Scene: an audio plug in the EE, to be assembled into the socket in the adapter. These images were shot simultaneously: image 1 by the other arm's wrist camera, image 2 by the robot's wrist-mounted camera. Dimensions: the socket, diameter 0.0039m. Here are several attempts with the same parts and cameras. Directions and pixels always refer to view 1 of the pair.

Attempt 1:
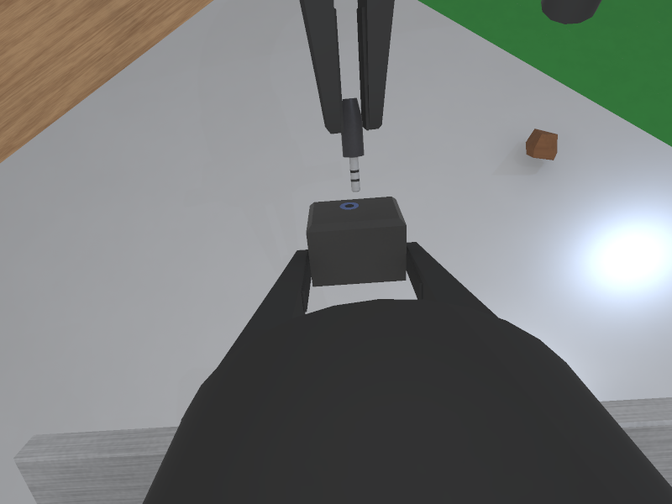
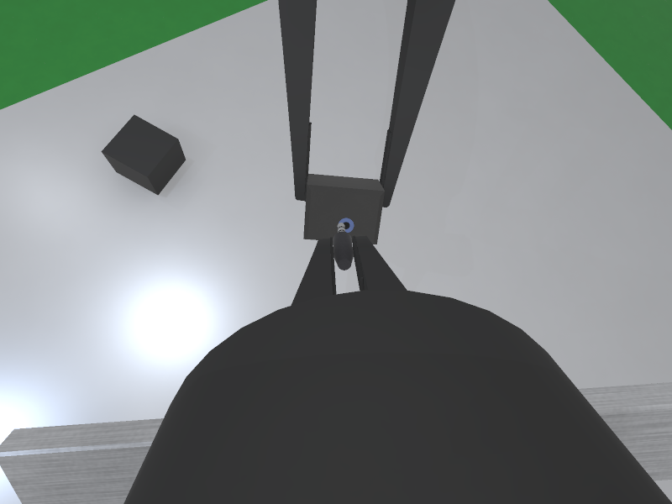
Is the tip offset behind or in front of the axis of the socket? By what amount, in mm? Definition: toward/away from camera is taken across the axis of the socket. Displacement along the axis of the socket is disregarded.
in front, 2 mm

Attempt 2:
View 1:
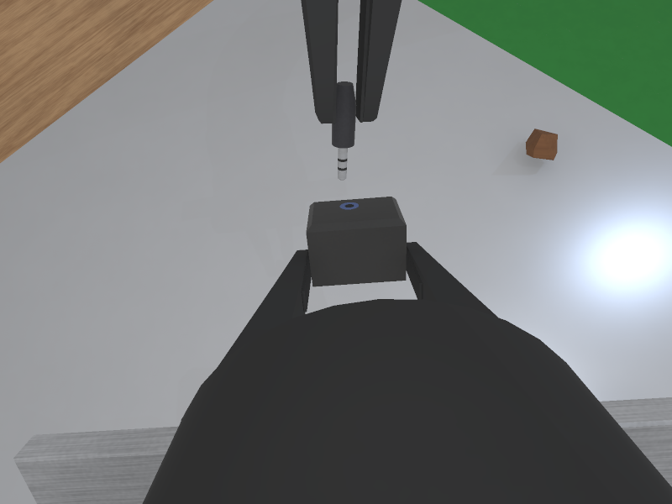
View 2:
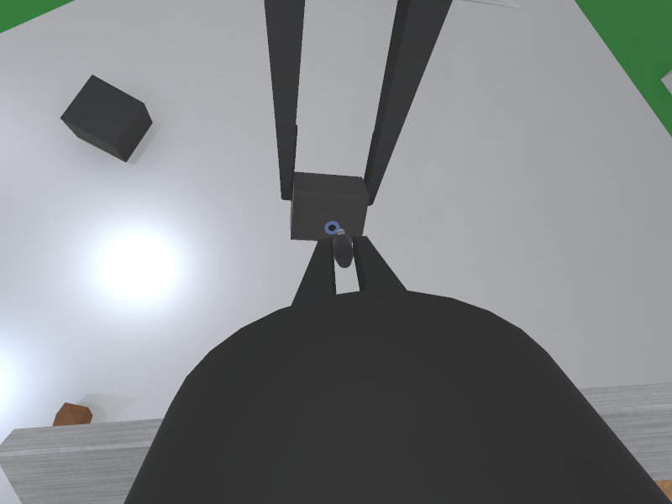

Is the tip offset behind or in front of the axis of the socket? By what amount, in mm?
in front, 6 mm

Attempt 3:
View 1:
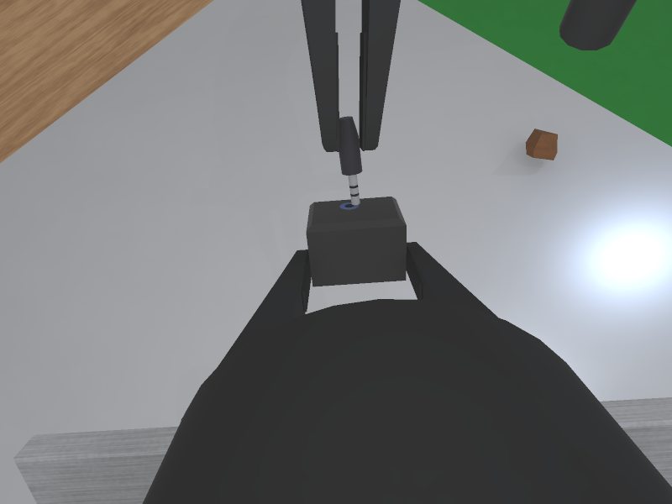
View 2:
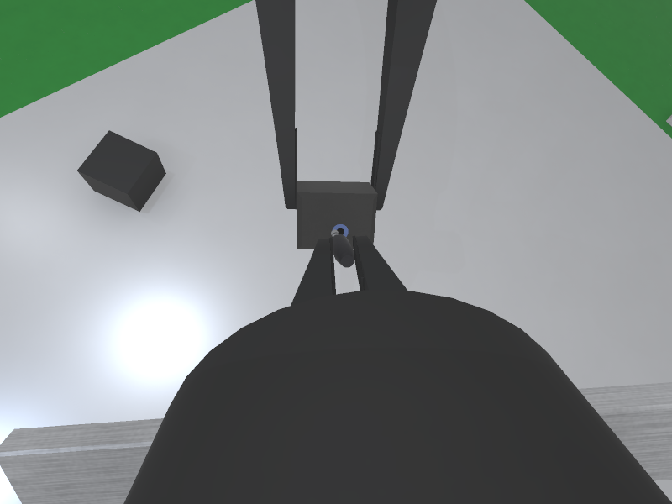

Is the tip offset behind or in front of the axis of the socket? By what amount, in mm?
0 mm
